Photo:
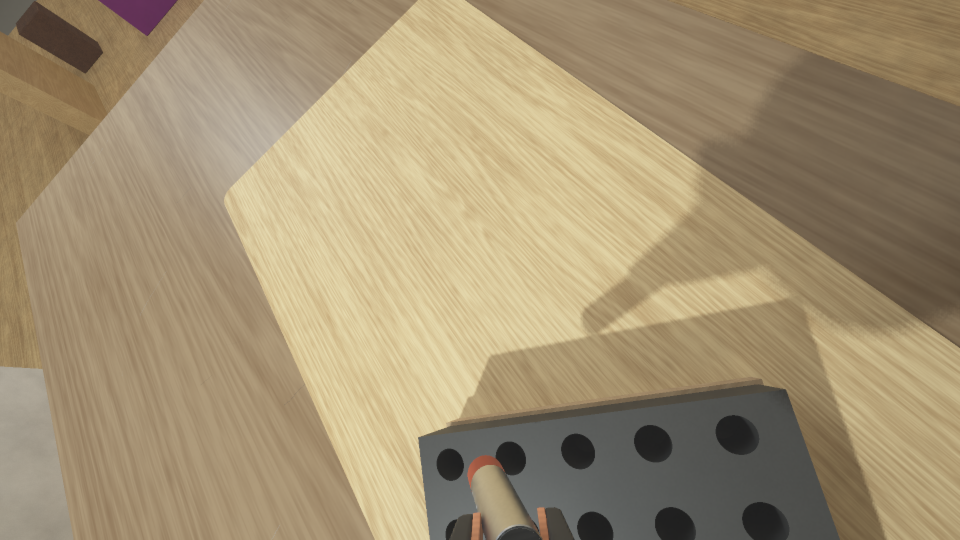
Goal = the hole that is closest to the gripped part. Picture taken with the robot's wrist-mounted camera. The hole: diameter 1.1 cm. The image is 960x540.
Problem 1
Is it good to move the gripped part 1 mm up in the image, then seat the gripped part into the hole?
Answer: No. That move goes the wrong way. Swing the gripped part's tail end 28 degrees left and 5 degrees up in the image, pivoting on its tip. Move the gripped part 1 mm down in the image. Then push it straight in.
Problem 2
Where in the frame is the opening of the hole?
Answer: (510, 458)
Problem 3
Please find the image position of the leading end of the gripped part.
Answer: (485, 473)
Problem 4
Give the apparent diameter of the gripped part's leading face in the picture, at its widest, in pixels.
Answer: 36
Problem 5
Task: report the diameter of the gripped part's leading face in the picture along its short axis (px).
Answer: 34
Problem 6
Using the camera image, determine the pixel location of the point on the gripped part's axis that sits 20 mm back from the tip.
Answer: (497, 502)
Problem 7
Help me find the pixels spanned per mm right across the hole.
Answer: 2.8
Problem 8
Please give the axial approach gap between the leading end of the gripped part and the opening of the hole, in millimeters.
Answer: 25
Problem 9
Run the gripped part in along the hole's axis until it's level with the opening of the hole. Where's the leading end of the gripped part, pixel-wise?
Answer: (509, 455)
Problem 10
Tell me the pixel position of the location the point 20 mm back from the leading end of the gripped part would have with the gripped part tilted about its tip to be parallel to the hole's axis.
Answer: (458, 493)
